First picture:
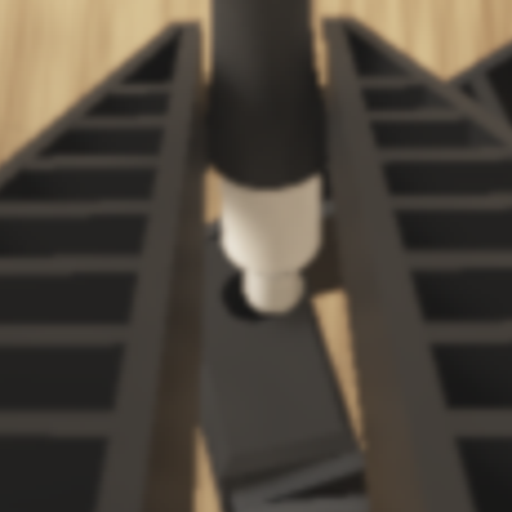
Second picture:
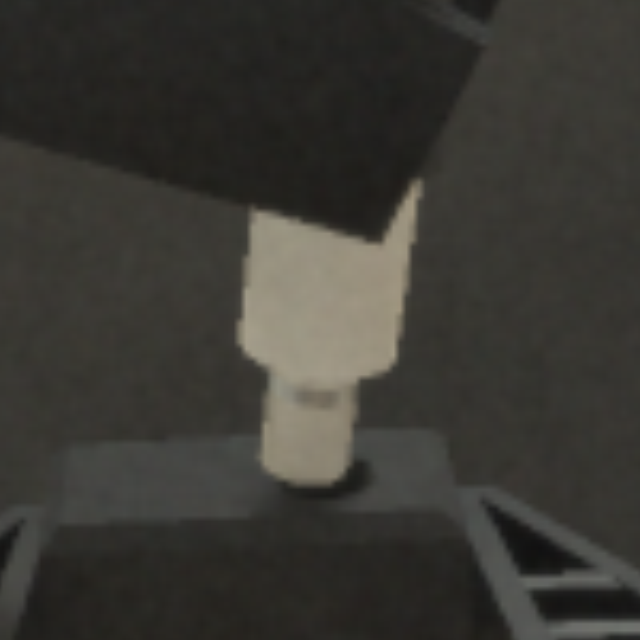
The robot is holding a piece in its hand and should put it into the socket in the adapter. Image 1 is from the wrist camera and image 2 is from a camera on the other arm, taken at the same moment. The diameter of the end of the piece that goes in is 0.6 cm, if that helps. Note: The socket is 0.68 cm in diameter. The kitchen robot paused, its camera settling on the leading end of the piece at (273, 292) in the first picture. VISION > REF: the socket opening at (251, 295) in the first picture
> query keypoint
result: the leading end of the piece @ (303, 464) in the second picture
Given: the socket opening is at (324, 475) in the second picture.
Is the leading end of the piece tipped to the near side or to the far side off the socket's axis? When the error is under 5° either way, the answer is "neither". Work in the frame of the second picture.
neither
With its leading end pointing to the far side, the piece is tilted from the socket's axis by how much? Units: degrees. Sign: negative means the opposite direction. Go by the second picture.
1
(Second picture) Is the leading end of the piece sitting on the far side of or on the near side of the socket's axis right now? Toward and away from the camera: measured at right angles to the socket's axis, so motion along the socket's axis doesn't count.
near side
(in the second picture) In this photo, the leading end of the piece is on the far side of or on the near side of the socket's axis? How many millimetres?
near side, 2.4 mm
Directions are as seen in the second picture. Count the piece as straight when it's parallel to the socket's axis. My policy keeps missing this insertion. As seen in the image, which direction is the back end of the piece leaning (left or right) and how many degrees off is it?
Right, 8 degrees
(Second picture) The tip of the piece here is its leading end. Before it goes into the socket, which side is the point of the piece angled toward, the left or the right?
It's angled toward the left.
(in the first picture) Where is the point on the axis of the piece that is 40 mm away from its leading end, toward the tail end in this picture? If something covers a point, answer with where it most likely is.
(261, 19)
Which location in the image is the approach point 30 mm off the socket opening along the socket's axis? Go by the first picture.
(243, 132)
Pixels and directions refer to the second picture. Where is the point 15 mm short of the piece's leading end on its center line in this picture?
(327, 263)
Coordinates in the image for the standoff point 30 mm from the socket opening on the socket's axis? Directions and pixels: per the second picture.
(308, 60)
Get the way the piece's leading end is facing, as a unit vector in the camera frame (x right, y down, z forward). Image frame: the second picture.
[-0.05, 0.91, 0.41]
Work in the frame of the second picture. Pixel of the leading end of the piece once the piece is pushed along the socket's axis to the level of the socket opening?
(304, 491)
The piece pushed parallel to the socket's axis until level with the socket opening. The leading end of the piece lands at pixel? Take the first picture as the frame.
(274, 302)
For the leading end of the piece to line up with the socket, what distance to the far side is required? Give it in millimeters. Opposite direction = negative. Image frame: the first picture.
1.0
